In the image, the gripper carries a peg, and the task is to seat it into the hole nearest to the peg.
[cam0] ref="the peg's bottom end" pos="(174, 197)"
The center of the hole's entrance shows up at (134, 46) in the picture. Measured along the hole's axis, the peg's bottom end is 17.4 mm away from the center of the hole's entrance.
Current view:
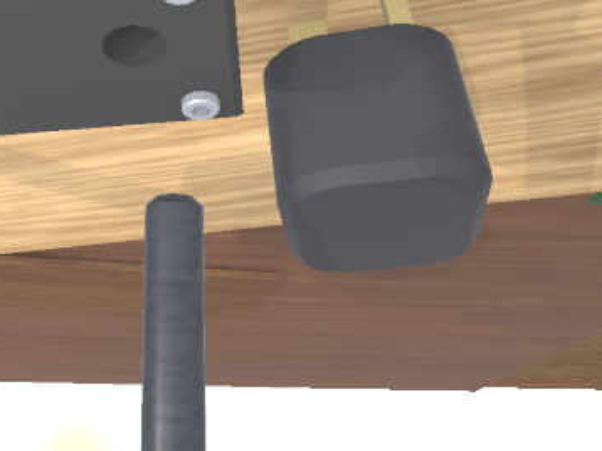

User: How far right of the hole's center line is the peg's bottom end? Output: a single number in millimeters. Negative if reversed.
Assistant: 4
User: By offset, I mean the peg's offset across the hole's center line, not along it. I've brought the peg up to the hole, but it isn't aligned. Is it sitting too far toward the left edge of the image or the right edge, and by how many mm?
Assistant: The right edge, 4 mm
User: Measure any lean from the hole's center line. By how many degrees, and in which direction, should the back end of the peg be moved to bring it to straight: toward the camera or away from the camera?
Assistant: 15°, toward the camera
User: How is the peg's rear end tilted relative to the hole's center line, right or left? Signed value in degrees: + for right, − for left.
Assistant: -1
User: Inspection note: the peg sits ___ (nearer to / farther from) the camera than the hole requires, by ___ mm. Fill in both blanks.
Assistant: Farther from, 4 mm
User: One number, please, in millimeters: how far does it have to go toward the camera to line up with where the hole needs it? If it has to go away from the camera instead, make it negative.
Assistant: +4 mm
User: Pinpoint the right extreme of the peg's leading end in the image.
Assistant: (193, 198)
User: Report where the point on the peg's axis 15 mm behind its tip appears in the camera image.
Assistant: (173, 345)
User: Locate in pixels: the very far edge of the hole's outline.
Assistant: (135, 66)
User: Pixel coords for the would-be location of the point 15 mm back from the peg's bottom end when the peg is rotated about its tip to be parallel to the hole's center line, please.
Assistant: (177, 340)
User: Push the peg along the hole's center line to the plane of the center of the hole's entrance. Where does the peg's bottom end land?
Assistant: (171, 67)
